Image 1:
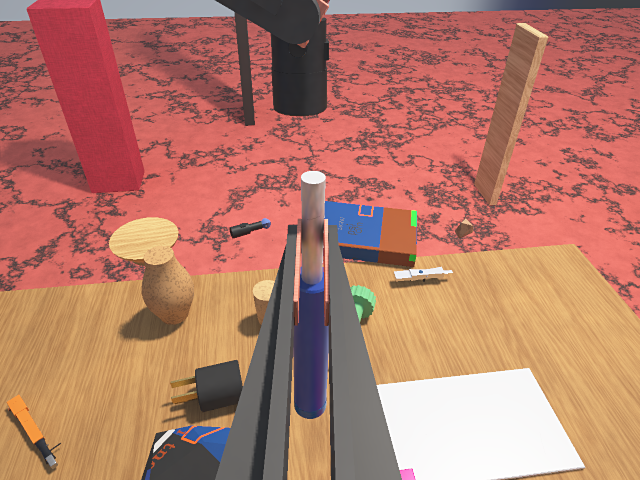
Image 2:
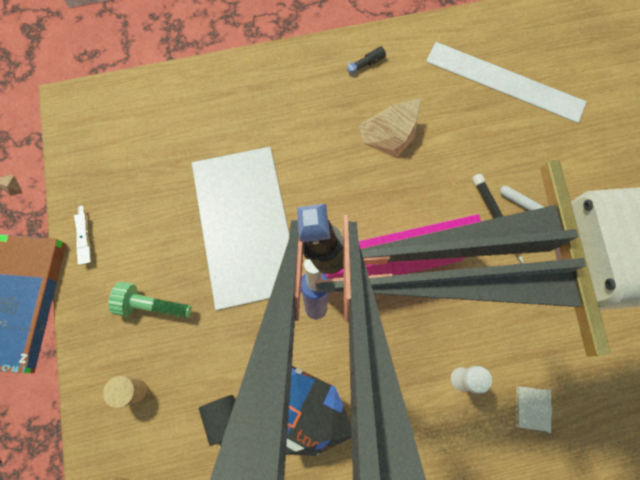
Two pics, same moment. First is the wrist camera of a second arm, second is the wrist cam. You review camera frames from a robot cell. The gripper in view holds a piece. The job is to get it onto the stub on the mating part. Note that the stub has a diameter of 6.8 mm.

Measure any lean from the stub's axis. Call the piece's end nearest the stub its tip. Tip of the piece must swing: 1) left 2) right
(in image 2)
1

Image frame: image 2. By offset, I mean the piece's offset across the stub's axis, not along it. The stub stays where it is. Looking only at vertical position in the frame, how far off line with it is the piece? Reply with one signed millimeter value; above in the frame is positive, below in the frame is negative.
-2.8 mm

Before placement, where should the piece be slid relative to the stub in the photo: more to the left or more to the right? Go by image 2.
It should be slid more to the left.

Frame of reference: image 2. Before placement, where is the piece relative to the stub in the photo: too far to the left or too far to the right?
It's too far to the right.

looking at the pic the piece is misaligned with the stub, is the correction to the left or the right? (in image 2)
to the left

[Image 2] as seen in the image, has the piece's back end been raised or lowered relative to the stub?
it's been lowered.

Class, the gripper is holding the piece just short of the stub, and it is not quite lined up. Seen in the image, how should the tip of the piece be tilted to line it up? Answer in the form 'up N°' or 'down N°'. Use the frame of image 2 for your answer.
down 2°
